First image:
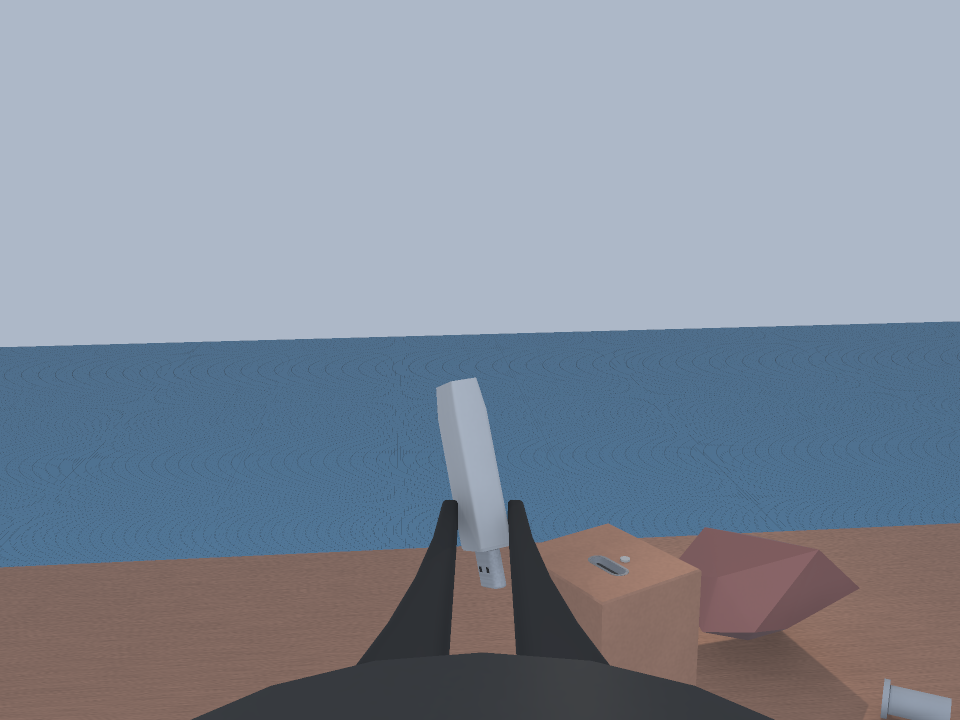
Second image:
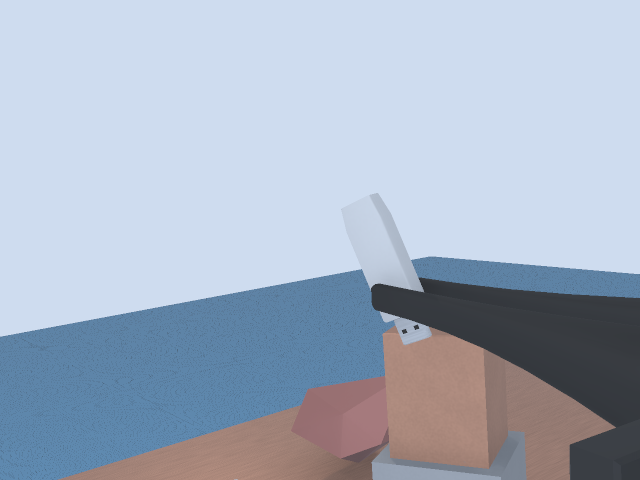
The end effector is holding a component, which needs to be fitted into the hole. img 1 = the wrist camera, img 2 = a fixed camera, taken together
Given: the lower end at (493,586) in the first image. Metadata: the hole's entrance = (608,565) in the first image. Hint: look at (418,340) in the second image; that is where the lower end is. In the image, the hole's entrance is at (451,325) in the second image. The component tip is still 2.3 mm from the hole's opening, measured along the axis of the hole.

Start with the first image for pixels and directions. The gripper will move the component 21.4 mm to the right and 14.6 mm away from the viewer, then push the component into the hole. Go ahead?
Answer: Not yet. Tilt the component's top 11.6° to the right and 18.0° toward the viewer, pivoting on its lower end. Turn it 10.0° anticlockwise, as seen from its top. Then make that move, and slide it straight in.

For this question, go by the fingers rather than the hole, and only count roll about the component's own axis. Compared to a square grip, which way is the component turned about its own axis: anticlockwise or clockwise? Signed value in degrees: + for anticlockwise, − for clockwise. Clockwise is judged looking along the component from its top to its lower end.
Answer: 20.8
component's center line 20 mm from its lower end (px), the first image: (473,477)
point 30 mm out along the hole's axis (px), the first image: (611,417)
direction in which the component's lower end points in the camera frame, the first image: [0.19, 0.98, -0.09]
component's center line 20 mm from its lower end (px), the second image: (386,265)
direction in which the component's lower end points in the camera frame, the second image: [0.38, 0.92, -0.07]
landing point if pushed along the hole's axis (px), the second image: (418,349)
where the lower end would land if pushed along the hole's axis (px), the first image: (493,598)

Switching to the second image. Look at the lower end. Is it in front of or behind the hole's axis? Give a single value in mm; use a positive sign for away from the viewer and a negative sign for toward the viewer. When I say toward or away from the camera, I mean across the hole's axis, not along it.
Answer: -24.3

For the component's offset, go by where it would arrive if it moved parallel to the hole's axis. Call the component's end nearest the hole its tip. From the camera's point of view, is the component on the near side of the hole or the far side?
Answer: The near side.
